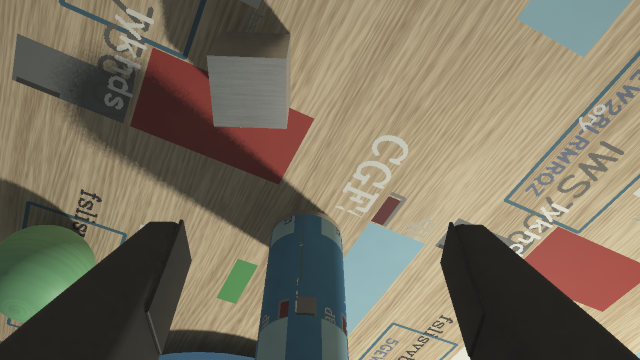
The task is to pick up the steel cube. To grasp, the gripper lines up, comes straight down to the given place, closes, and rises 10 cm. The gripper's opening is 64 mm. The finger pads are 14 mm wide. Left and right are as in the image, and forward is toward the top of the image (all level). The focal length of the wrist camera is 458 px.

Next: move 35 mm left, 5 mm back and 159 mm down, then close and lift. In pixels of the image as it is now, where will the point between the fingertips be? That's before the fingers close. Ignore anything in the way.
(254, 47)

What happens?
It's held firmly, and lifts cleanly.
